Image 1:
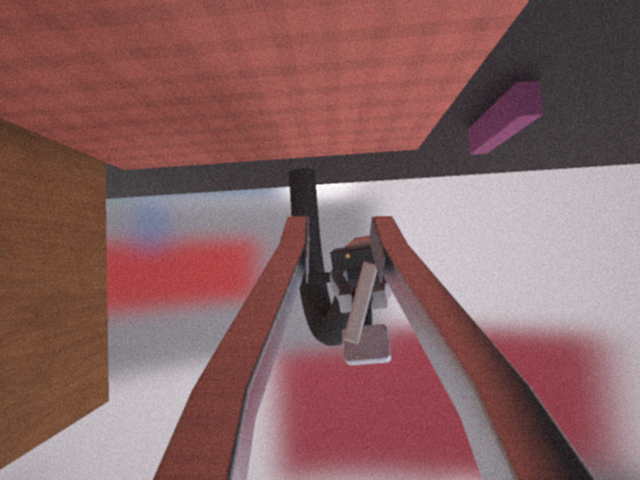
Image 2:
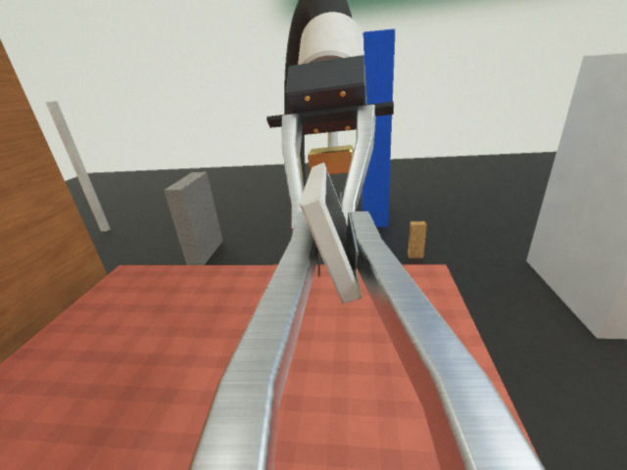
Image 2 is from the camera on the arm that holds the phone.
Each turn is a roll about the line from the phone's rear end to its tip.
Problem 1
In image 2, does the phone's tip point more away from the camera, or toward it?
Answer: away
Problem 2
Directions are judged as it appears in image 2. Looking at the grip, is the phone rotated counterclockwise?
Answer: yes
